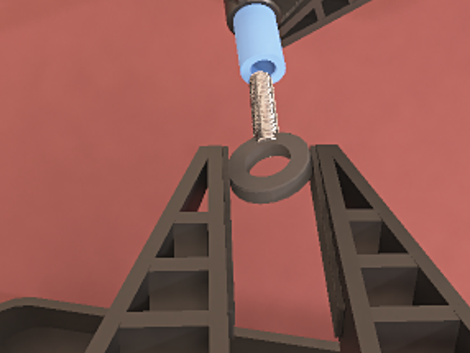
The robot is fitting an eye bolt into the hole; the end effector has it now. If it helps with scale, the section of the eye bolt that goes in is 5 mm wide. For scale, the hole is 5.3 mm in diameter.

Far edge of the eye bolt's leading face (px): [262, 90]
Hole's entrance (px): [263, 70]
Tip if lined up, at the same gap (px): [265, 83]
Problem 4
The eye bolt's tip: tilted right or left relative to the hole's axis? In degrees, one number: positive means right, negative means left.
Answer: 2
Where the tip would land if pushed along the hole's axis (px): [258, 67]
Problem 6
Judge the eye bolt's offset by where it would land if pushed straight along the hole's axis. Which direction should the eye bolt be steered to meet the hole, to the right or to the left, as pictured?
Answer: It should be steered to the right.
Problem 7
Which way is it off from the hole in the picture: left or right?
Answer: Left
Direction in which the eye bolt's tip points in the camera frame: [-0.05, -0.46, 0.89]
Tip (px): [260, 80]
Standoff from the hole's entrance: 4.0 mm
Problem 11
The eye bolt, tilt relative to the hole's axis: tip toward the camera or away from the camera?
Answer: Away
